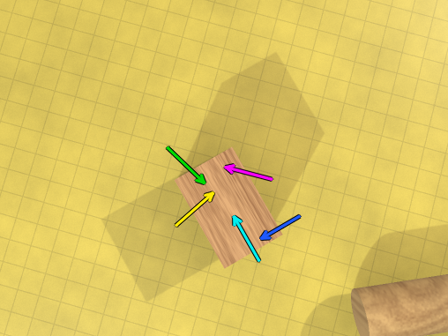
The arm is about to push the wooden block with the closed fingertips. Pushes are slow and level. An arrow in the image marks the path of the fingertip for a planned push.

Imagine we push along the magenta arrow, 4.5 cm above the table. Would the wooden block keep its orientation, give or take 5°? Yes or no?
No
